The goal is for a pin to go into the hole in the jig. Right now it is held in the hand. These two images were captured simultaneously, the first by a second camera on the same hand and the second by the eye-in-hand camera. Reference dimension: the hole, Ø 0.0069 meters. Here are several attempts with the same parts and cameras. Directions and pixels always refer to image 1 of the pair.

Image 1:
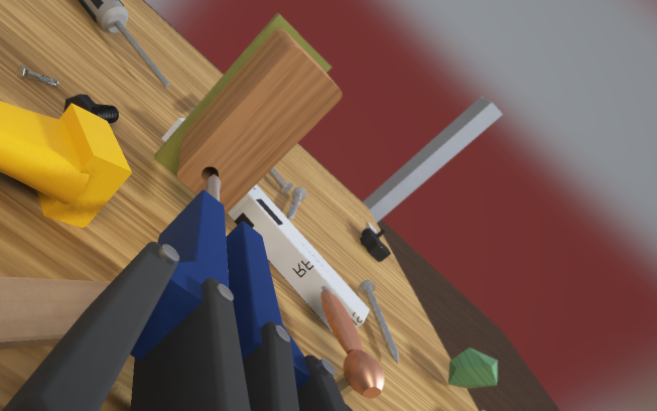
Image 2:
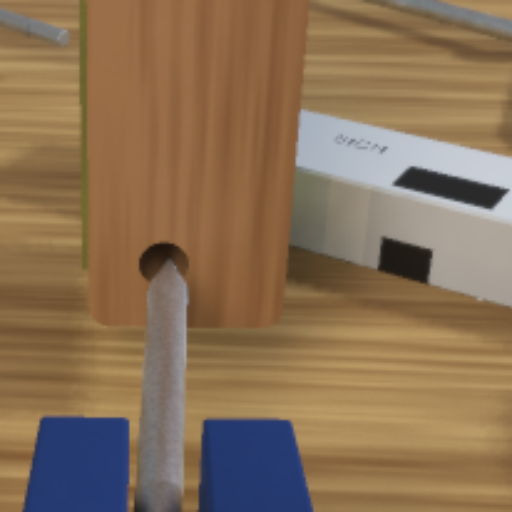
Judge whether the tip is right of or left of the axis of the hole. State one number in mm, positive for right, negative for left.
+1.5

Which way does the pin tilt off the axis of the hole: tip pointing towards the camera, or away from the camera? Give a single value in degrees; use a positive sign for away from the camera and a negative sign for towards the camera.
+1

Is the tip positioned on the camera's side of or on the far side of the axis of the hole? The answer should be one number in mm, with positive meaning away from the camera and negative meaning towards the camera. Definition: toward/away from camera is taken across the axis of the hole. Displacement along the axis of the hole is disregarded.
-0.7
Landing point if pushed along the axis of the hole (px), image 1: (213, 172)
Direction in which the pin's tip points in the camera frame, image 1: [0.02, -0.48, 0.88]

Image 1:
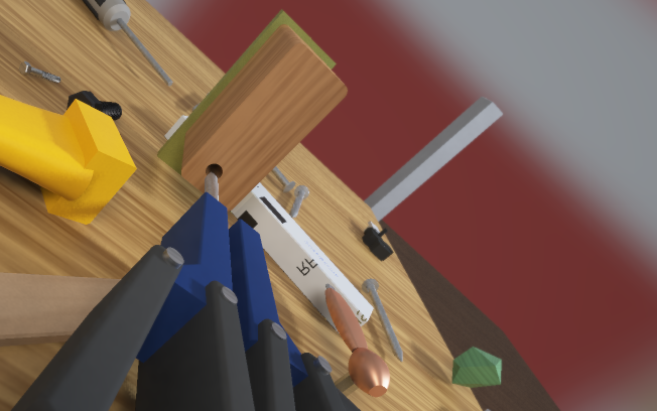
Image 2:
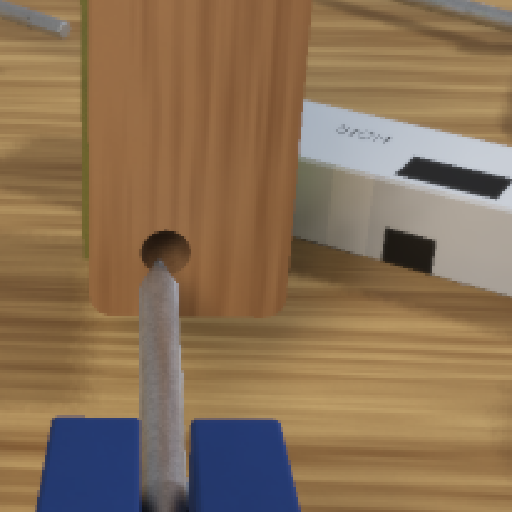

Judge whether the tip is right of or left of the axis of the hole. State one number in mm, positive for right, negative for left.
-1.2

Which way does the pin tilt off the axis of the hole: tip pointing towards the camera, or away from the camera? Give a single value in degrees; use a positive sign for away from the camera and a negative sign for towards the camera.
0

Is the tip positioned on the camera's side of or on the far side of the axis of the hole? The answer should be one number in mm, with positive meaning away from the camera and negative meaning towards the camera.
-0.2
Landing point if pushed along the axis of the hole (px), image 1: (211, 171)
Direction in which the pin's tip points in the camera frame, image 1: [-0.01, -0.51, 0.86]
